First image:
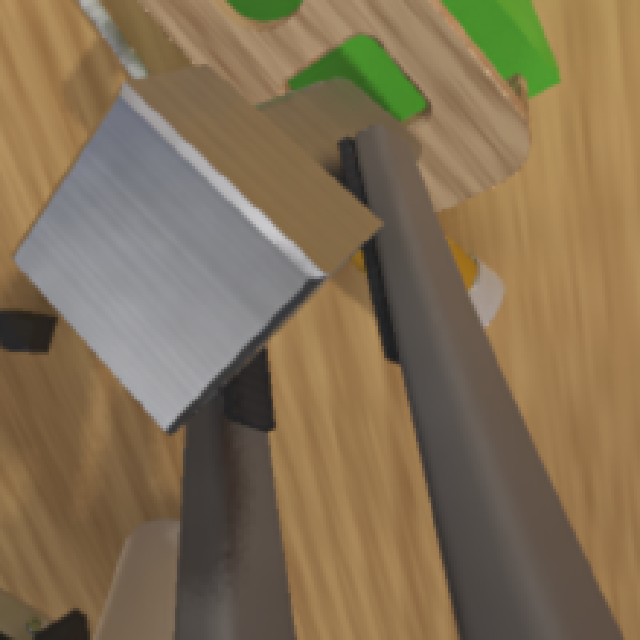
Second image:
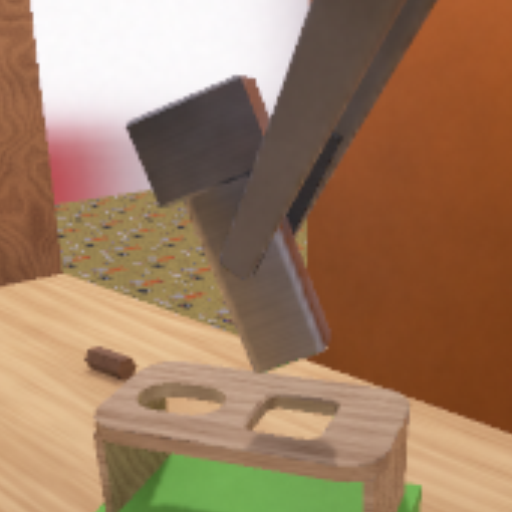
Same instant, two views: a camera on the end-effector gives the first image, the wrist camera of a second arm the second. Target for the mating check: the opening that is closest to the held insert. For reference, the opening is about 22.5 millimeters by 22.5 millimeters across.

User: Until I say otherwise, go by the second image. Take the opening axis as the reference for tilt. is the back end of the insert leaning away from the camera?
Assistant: yes

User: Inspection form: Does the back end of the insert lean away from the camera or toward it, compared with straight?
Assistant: The back end leans 10° away from the camera.

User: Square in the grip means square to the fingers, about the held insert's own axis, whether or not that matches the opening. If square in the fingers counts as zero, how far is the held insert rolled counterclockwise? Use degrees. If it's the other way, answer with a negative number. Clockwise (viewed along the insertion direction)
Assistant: 18

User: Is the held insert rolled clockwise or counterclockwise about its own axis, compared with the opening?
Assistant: counterclockwise

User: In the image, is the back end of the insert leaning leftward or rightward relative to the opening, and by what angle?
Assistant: Leftward, 19°

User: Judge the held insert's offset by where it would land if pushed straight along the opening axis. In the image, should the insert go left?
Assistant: Yes

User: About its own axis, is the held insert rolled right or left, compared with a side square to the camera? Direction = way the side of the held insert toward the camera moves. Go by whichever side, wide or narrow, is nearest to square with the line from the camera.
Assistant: left
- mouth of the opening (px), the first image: (353, 101)
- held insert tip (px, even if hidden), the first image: (345, 150)
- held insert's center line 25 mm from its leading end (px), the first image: (294, 179)
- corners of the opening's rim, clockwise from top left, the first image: (276, 89), (364, 30), (434, 114), (342, 165)
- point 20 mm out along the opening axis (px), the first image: (339, 150)
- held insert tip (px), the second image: (293, 352)
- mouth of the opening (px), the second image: (292, 414)
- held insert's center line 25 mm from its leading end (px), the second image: (260, 268)
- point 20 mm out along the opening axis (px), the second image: (290, 351)
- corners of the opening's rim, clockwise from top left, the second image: (269, 392), (340, 402), (316, 439), (241, 427)
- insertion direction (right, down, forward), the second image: [0.03, 0.87, 0.48]
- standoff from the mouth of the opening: 19.6 mm
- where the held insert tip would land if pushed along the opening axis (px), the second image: (295, 414)
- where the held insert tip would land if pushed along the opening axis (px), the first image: (357, 102)
